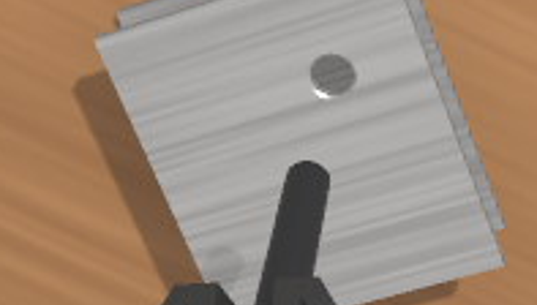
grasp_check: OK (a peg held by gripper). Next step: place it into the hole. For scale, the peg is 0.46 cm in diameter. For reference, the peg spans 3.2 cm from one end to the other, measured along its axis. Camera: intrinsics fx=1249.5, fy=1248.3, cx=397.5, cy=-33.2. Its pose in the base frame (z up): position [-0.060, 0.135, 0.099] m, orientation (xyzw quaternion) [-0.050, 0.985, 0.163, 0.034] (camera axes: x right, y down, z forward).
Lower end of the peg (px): (308, 180)
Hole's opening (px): (331, 76)
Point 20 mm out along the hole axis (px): (305, 155)
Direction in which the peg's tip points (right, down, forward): [0.05, -0.40, 0.92]

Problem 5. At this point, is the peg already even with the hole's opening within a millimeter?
No
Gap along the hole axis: 21 mm
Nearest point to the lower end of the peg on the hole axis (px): (303, 161)
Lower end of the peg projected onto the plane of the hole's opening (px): (335, 93)

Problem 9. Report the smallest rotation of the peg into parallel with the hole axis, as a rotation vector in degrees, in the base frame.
[5, 2, 0]

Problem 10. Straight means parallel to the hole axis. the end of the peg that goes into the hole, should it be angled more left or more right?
right

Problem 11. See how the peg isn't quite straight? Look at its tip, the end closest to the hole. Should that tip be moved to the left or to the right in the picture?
Right

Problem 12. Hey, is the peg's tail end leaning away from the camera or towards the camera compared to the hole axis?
Away

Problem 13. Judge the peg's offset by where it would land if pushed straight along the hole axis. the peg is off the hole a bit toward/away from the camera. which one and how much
away, 2 mm

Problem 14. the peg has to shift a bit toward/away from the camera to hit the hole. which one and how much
toward, 2 mm

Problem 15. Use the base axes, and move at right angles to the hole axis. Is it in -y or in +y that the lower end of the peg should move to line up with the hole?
-y
